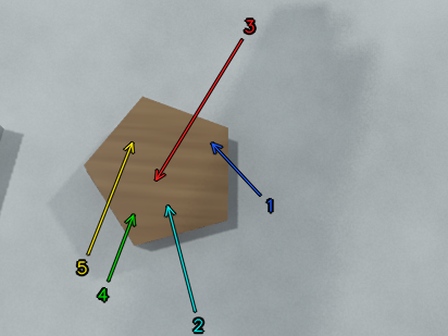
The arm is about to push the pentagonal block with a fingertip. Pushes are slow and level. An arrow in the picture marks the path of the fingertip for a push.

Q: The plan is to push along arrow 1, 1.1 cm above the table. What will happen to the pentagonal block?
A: It slides, and turns counterclockwise by about 25° (seen from above).
